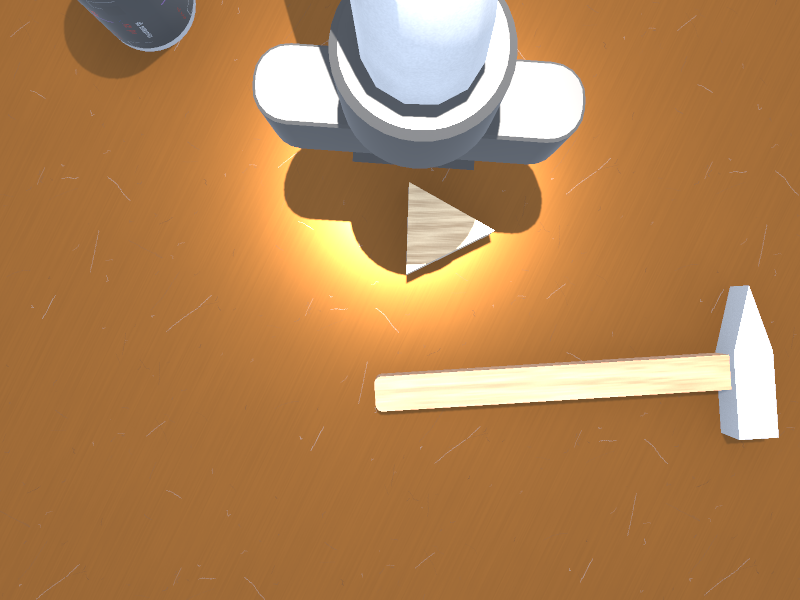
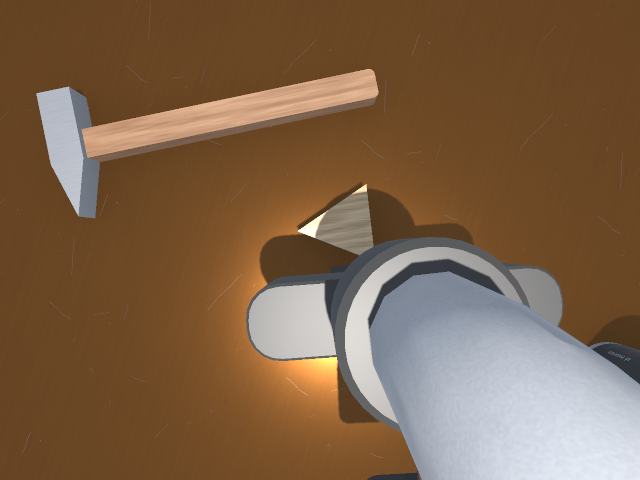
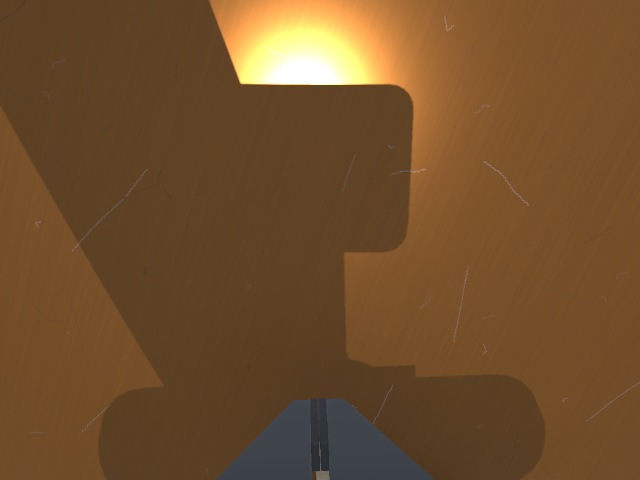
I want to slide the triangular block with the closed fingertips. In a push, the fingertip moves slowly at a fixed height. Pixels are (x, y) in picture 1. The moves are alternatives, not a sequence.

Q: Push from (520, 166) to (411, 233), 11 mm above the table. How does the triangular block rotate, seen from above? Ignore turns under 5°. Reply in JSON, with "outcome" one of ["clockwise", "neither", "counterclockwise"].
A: {"outcome": "counterclockwise"}

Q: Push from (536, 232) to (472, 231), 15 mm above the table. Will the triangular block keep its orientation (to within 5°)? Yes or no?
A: Yes

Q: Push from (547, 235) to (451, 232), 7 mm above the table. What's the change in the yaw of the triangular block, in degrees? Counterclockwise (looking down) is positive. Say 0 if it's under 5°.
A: 0

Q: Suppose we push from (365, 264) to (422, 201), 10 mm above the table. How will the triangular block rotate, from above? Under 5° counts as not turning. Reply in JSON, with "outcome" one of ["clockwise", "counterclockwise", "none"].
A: {"outcome": "clockwise"}

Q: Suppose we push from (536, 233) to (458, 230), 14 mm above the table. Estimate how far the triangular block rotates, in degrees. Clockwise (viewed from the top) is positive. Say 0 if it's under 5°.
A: 0

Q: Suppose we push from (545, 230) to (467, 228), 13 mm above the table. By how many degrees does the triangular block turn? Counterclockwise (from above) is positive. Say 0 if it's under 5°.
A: 0
